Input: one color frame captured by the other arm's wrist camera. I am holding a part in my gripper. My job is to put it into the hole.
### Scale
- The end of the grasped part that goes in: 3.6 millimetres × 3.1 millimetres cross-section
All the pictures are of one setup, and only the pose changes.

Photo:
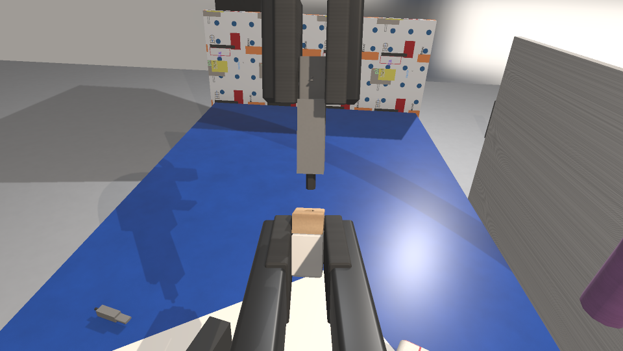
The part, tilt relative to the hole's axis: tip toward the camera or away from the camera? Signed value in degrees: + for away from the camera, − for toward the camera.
8

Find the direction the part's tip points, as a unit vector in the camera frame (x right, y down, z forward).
[-0.02, 0.97, 0.22]

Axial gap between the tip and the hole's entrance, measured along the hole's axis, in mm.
8.3 mm

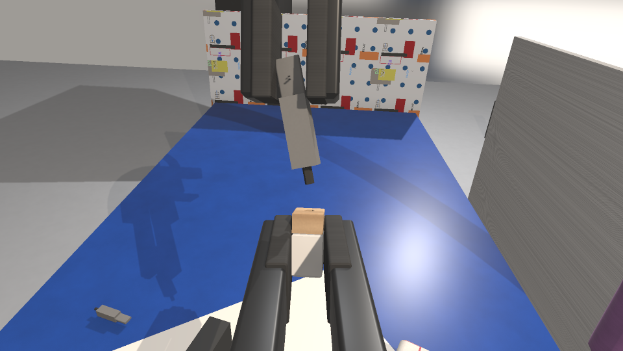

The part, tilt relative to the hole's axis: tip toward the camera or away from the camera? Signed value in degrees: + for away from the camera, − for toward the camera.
-1

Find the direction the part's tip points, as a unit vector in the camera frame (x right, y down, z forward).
[0.18, 0.98, 0.06]

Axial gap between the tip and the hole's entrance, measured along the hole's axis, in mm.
10.0 mm
